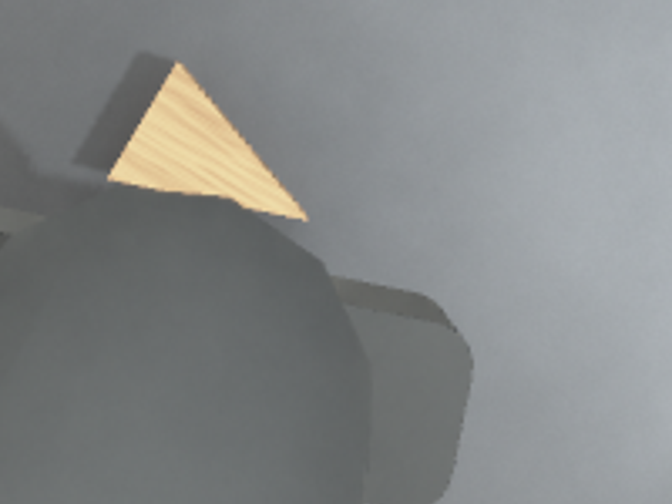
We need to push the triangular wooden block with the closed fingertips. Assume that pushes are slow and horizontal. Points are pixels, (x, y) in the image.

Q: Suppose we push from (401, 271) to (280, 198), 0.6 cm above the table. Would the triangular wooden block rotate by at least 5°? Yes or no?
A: No
